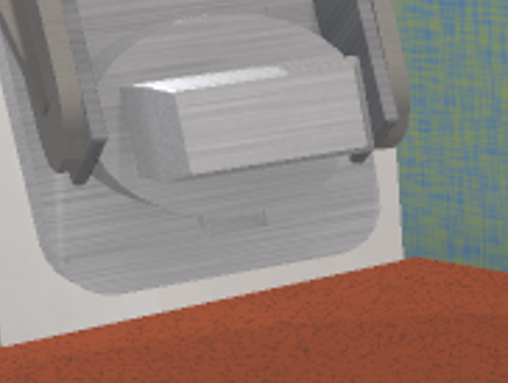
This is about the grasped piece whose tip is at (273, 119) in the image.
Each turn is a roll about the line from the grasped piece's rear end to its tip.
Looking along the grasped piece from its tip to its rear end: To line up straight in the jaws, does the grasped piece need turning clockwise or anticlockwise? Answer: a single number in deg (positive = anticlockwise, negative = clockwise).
-5

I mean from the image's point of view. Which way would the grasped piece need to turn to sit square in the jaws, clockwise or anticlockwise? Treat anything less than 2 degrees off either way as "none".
clockwise

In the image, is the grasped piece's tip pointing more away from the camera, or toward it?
toward
